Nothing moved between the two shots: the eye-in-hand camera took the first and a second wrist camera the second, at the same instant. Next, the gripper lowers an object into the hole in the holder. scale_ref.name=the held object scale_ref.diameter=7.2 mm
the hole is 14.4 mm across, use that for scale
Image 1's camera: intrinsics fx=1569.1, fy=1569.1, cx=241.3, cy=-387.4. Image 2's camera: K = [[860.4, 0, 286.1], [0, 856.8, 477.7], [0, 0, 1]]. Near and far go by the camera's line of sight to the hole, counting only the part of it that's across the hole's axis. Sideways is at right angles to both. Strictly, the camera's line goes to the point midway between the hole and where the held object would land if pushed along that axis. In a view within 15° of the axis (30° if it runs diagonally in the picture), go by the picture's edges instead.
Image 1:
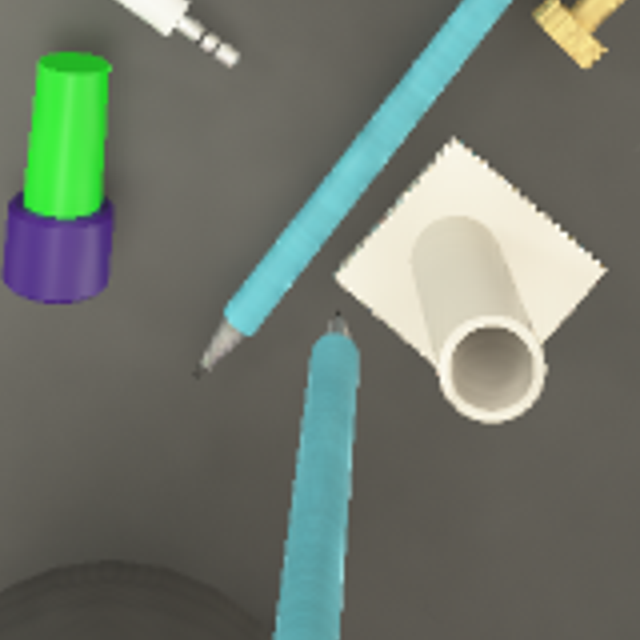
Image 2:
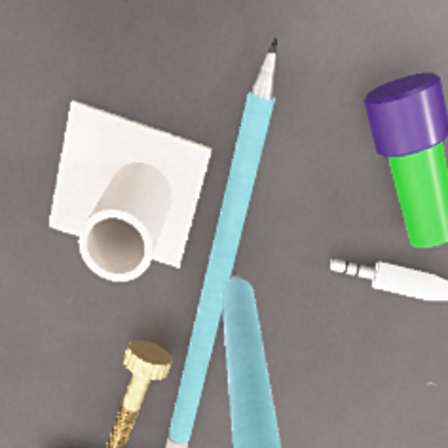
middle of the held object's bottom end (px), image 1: [339, 312]
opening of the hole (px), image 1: [492, 368]
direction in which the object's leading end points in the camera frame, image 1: [0.11, -0.03, 0.99]
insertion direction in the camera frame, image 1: [0.00, 0.00, 1.00]
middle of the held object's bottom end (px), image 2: [235, 274]
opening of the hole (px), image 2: [116, 246]
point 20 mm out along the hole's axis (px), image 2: [101, 276]
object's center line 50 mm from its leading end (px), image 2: [245, 356]
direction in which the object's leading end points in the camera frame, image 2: [-0.09, -0.51, 0.85]
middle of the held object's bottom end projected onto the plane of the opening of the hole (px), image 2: [237, 258]
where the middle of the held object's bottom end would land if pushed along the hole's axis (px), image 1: [335, 284]
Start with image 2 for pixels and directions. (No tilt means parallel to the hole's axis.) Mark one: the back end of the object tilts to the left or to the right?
right
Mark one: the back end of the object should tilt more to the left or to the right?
left
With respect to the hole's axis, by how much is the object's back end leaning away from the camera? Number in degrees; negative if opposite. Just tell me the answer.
-5
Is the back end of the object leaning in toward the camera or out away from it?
toward
